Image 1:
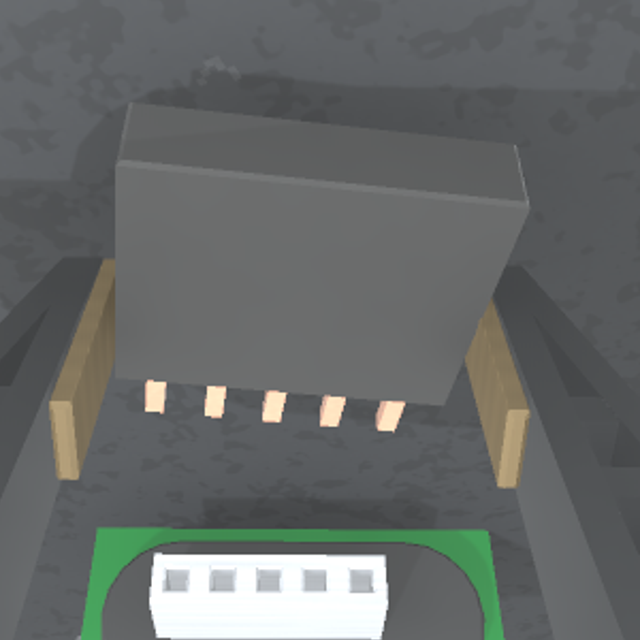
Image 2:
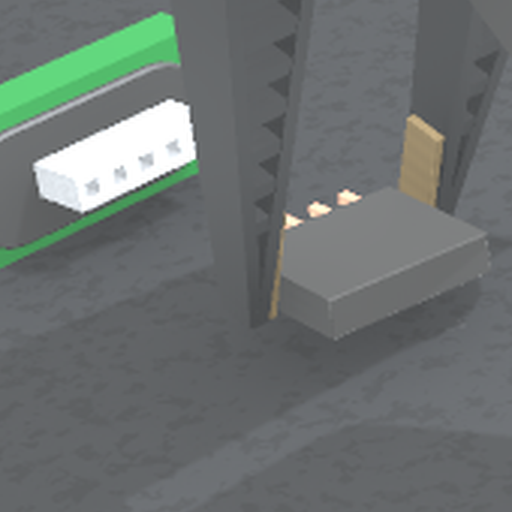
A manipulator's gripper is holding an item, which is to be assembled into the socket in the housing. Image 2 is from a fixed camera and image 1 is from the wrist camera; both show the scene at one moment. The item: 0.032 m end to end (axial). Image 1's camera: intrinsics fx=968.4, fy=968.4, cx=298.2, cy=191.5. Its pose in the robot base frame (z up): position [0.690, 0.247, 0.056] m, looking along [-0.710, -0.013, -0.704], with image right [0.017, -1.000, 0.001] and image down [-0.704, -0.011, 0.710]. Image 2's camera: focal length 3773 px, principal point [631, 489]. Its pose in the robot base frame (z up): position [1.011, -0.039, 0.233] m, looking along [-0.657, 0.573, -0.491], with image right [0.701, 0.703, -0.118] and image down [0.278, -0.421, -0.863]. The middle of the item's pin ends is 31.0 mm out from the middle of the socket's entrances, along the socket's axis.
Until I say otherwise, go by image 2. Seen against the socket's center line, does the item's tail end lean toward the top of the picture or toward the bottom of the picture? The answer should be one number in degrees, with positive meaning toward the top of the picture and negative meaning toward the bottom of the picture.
-4
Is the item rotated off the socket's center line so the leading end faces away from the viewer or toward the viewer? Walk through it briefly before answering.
If it were straight, the item would be seen about 43° from end-on
It's seen about 38° from end-on
Its tail end leans 43 - 38 = 5° toward the viewer, so its leading end points away from the viewer
Answer: away
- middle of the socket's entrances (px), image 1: [269, 578]
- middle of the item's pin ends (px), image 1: [271, 413]
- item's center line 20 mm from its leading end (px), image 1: [302, 266]
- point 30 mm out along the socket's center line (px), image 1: [267, 434]
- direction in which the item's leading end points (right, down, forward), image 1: [-0.13, 0.70, 0.70]
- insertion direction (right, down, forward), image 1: [-0.02, 0.70, 0.71]
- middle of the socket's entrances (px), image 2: [148, 162]
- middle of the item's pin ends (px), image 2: [283, 221]
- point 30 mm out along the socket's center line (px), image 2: [279, 209]
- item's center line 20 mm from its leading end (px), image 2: [363, 261]
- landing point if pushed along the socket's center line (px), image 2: [148, 172]
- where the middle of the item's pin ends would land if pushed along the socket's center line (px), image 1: [272, 565]
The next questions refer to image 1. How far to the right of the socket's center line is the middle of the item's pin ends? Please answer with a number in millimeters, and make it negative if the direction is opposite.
+0.3
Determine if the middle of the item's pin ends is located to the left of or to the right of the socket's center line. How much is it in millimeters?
0.3 mm right
